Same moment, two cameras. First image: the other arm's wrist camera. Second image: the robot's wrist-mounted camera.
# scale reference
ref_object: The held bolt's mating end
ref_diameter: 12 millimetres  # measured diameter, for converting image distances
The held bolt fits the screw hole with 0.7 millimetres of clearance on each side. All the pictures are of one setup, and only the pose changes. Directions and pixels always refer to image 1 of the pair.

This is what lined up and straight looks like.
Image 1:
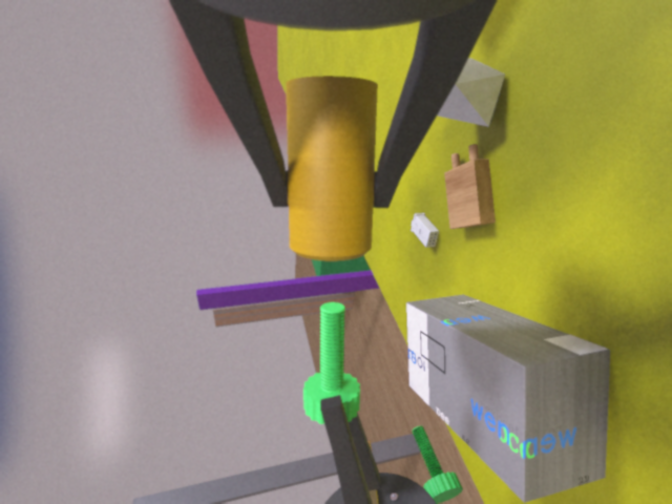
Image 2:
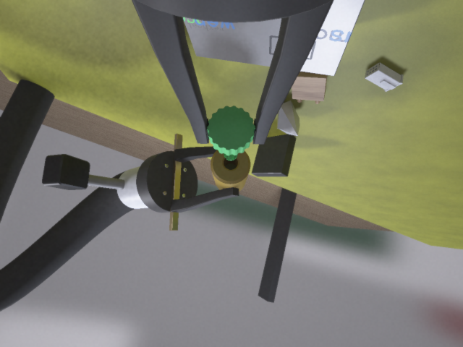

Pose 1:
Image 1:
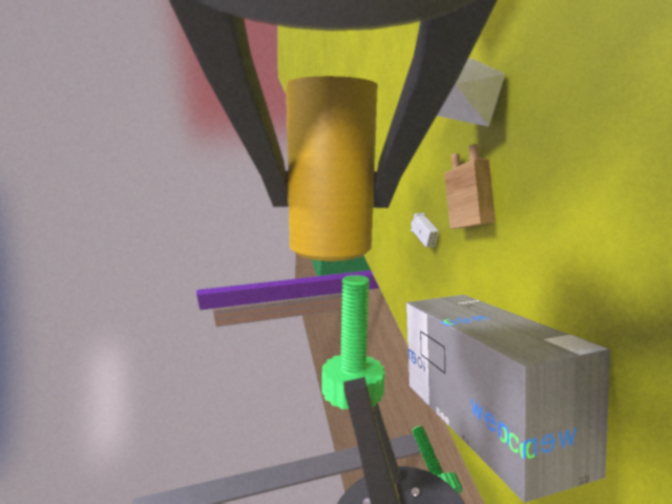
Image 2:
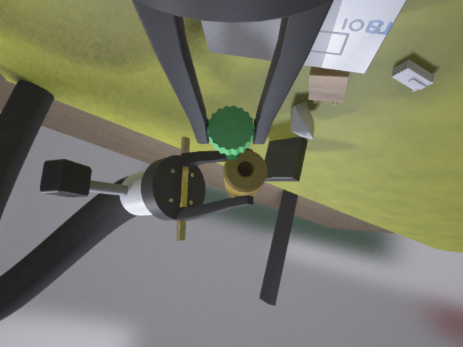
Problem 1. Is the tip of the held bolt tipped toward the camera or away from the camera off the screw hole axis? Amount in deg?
Away, 2 degrees
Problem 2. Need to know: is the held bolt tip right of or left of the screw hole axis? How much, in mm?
Right, 10 mm
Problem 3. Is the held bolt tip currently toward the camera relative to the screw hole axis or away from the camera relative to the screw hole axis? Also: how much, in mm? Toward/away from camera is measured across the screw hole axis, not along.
Toward, 11 mm
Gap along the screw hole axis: 10 mm
